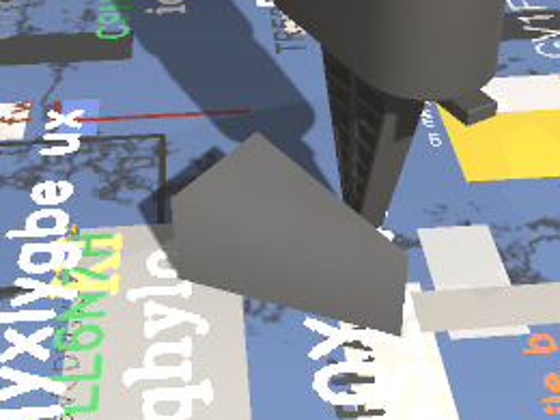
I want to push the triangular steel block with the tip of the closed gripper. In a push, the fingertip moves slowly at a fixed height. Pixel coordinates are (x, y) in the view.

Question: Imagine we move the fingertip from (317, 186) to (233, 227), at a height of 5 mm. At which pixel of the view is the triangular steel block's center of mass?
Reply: (275, 232)

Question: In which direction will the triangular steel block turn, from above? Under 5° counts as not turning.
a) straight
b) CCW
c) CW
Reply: b
